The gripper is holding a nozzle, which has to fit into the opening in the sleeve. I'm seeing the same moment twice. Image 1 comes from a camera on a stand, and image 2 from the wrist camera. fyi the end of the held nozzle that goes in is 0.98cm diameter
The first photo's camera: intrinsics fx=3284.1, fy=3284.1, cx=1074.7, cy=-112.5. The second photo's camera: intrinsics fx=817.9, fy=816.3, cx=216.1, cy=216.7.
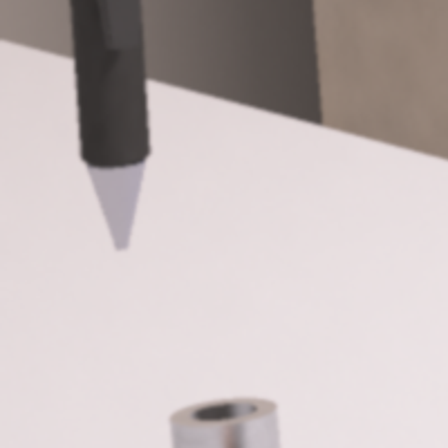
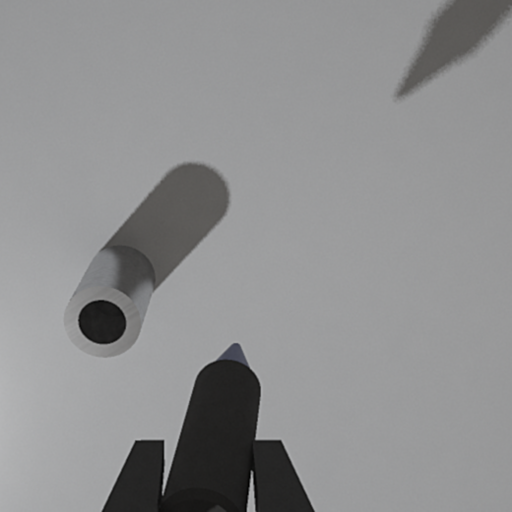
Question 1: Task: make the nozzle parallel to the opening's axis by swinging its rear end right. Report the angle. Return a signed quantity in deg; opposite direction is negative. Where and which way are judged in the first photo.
-1
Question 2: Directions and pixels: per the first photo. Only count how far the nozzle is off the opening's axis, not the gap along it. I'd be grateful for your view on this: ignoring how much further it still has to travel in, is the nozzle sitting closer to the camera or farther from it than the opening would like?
farther
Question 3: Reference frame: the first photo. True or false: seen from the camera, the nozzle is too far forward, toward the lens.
False
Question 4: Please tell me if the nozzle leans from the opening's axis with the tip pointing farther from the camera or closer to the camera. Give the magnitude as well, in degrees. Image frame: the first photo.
4° farther
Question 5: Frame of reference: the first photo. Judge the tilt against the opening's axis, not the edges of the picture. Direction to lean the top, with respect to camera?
Away from the camera.
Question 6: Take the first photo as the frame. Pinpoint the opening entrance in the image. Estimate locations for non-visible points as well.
(223, 411)
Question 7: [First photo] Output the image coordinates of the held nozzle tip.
(121, 248)
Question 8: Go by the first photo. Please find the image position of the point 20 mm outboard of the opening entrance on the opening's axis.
(213, 292)
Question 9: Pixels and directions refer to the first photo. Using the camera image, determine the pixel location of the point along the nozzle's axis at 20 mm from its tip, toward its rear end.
(114, 133)
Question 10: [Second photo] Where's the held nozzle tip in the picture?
(236, 347)
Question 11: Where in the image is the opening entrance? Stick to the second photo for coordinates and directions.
(102, 322)
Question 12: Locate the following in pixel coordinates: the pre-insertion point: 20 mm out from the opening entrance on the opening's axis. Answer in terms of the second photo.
(84, 364)
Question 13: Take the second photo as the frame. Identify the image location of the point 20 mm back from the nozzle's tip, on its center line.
(225, 400)
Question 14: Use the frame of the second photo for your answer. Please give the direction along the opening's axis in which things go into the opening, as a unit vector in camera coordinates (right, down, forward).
[0.04, -0.29, 0.96]
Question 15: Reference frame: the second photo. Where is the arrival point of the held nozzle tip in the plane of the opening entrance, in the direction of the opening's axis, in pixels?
(238, 299)
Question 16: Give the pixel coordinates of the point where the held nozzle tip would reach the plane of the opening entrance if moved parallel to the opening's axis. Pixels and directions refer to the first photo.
(133, 382)
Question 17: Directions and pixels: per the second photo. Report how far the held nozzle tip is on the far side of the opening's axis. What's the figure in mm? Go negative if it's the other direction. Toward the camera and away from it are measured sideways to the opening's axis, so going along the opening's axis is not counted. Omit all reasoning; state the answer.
-13
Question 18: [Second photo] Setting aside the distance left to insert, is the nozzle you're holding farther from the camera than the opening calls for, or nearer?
Nearer
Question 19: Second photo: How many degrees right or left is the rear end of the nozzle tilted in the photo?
4° left.
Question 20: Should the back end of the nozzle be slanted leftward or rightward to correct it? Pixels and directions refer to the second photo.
It should be slanted rightward.
